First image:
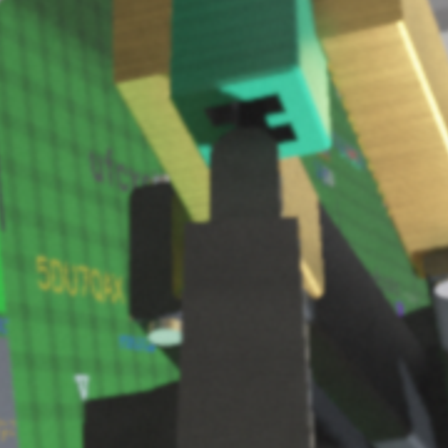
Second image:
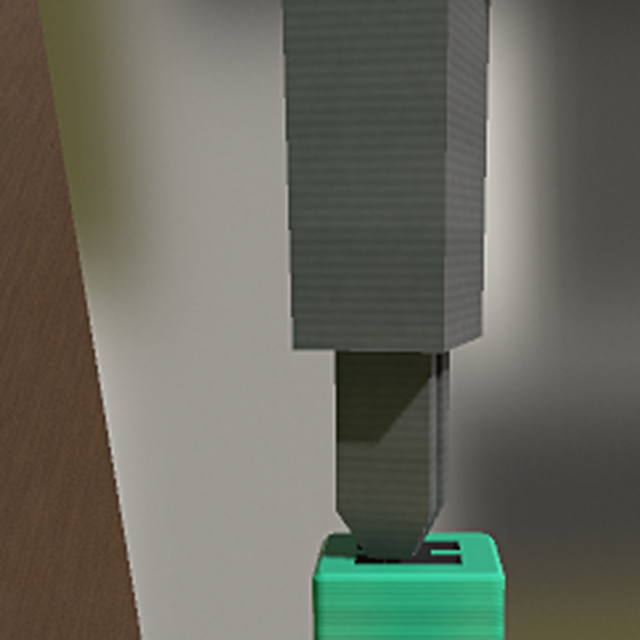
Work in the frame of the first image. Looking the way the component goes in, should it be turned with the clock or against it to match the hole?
Against it
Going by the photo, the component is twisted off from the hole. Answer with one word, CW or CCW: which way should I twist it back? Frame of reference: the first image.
CCW
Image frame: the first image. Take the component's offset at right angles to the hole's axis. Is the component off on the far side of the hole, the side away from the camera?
Yes
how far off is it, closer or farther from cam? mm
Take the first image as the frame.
farther, 1.6 mm
